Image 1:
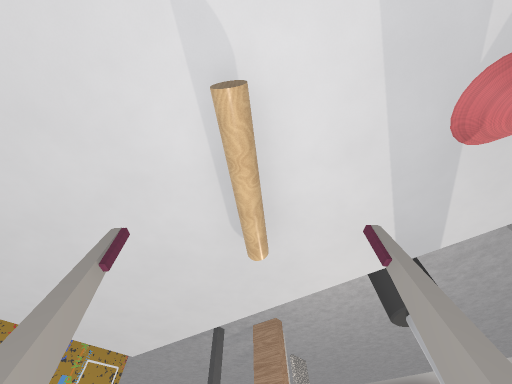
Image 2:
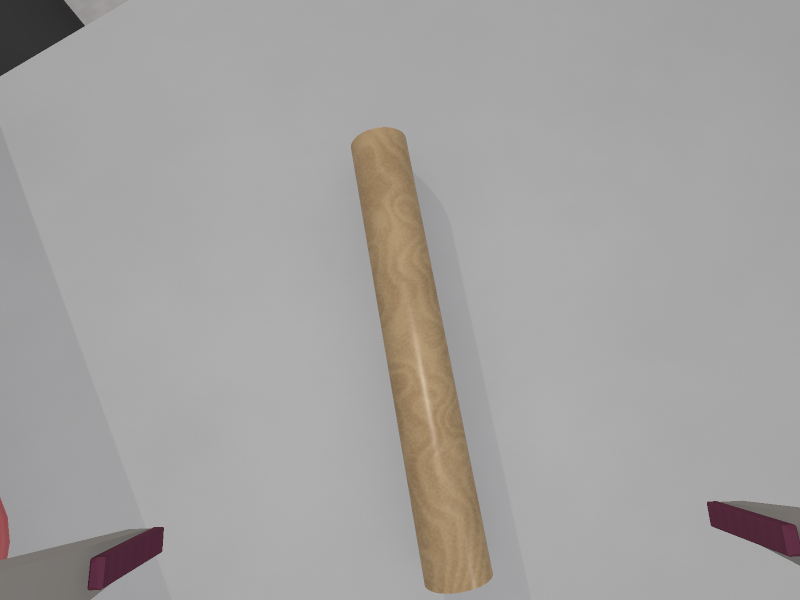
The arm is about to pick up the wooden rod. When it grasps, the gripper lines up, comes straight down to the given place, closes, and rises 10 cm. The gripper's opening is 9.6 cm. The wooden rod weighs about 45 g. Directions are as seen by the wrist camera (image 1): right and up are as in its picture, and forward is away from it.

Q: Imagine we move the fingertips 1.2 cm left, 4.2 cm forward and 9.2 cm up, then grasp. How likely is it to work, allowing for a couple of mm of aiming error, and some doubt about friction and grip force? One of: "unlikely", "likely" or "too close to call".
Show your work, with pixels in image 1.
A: Open fingertips: (150, 64) and (308, 67)
Their height above the table: 1.0 cm
Way in: clear.
Between the pads: nothing. They close 0.6 cm to the side of it.
Answer: unlikely
